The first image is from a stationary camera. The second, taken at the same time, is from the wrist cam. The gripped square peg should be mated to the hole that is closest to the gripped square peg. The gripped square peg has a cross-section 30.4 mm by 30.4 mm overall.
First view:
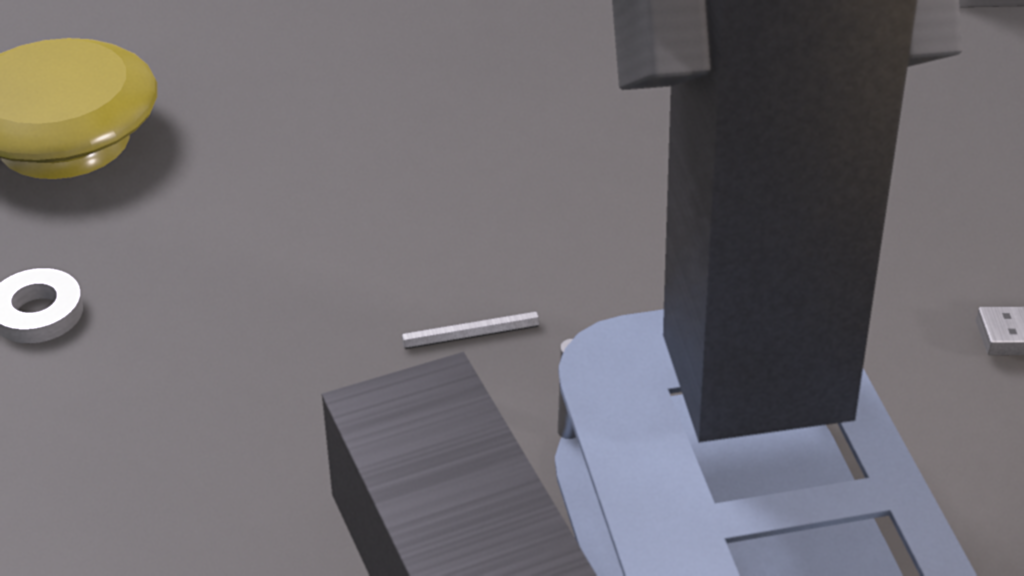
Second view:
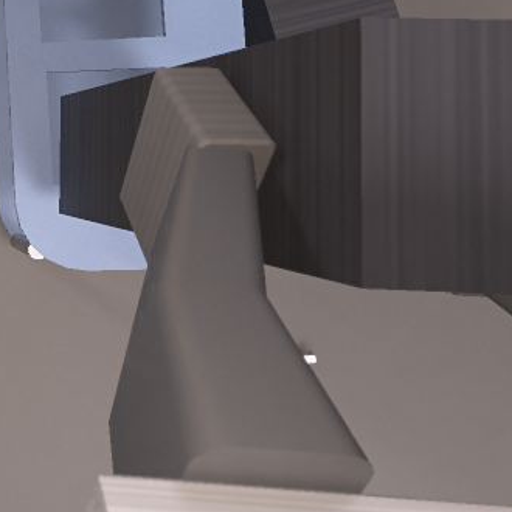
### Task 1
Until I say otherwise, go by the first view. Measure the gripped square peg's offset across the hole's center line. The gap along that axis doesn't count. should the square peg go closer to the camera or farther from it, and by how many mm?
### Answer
closer to the camera, 7 mm
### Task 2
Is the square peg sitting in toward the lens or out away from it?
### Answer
out
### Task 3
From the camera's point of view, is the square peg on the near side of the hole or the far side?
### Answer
The far side.
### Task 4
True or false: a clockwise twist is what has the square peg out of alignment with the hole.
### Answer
True
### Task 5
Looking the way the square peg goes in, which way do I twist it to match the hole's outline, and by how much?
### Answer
Counterclockwise, 4°
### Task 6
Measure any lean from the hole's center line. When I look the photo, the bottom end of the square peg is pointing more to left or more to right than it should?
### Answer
right
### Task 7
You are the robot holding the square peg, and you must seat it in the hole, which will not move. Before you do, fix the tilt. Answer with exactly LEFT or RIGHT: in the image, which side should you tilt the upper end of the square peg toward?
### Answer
RIGHT
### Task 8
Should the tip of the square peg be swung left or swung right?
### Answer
It should be swung left.
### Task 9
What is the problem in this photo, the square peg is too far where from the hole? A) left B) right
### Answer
A
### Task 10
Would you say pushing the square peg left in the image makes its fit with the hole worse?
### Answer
Yes
